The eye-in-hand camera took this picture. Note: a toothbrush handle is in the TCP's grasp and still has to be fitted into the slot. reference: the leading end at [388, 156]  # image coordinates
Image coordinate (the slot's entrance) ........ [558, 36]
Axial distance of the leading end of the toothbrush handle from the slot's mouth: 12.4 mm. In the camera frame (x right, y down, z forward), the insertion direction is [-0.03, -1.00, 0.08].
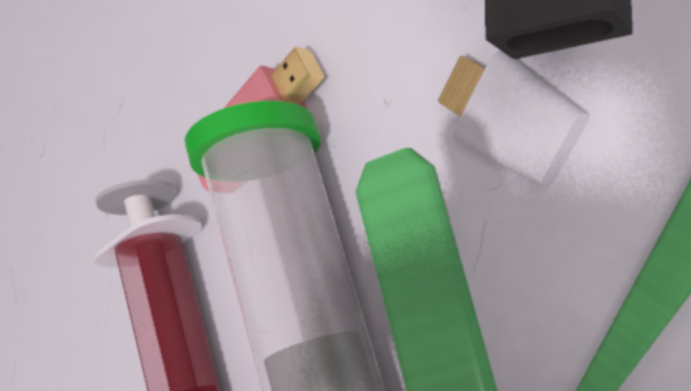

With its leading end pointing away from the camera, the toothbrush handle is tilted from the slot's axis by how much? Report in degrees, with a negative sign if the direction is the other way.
+6

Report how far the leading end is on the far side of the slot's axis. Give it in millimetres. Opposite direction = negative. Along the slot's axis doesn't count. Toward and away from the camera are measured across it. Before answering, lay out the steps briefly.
Leading end at [388, 156], slot at [558, 36]
Gap along the axis ≈ 12.4 mm
Pushed straight in, it lands at [387, 82]
Its miss has a component of 44.4 px away from the camera
Scale that way ≈ 2.41 px/mm
Offset = 44.4 / 2.41 = 18.4 mm
Final answer: +18.4

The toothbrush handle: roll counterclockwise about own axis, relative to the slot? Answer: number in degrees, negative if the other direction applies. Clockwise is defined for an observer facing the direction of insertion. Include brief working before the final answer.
Across its leading end, its midline runs from [365, 165] to [412, 148]
Matched to the slot, that would run from [369, 166] to [409, 146]
So it's rolled about 13° clockwise
Final answer: -13

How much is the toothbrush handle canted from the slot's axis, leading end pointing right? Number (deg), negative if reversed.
-14

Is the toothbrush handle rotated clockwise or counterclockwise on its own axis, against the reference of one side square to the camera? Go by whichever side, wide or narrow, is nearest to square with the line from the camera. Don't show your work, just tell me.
counterclockwise

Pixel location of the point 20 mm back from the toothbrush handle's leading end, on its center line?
[420, 274]
